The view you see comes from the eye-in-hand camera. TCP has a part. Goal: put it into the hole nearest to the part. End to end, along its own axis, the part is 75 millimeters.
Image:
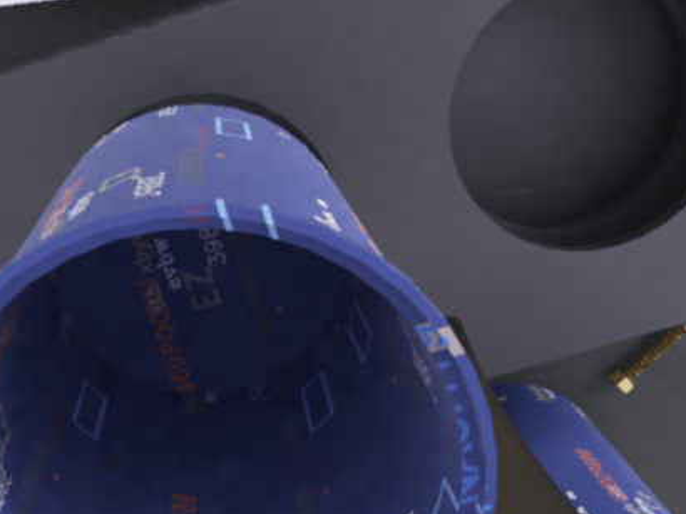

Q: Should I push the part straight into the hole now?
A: No. Shift the part 4 mm toward the bottom of the picture. Then push it straight in.
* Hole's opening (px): (204, 232)
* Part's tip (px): (199, 256)
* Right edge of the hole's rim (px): (341, 232)
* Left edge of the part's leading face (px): (47, 256)
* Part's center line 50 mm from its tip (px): (199, 383)
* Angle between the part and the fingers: 22°
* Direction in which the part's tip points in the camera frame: [0.00, -0.30, 0.95]
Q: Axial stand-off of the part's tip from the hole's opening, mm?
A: Unclear from nearly end-on: about 14 to 34 mm. A look from the side would help.
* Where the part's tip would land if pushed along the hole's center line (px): (199, 212)
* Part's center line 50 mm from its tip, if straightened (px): (199, 383)
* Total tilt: 0°
